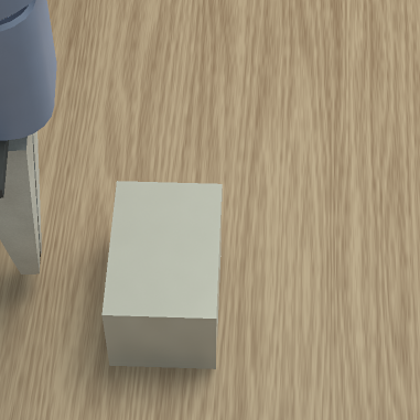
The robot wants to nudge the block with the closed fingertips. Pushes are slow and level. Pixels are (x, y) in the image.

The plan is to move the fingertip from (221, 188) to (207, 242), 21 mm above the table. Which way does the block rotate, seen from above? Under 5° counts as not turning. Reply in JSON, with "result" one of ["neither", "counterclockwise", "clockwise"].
{"result": "clockwise"}
